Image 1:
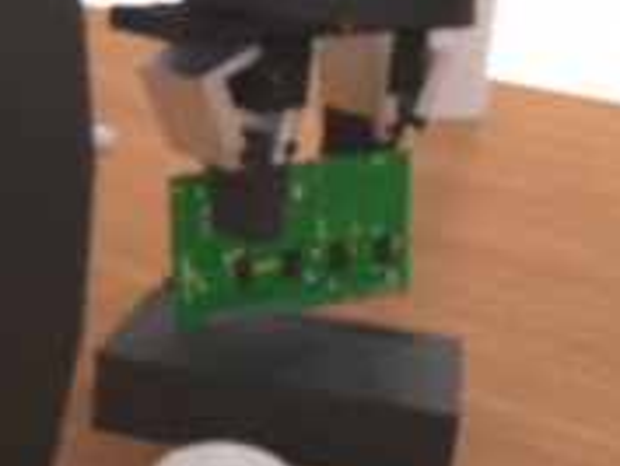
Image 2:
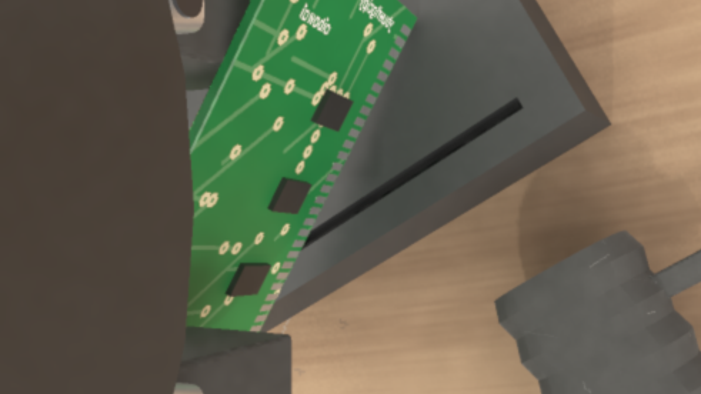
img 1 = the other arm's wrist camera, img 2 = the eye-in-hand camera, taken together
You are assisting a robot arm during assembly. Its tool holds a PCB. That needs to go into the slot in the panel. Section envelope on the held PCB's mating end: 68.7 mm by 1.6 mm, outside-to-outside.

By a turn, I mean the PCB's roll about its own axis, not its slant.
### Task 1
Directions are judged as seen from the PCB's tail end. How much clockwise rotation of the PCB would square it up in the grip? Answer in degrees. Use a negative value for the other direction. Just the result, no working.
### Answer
-28
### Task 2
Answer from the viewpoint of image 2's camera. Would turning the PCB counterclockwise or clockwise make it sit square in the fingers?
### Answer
Counterclockwise
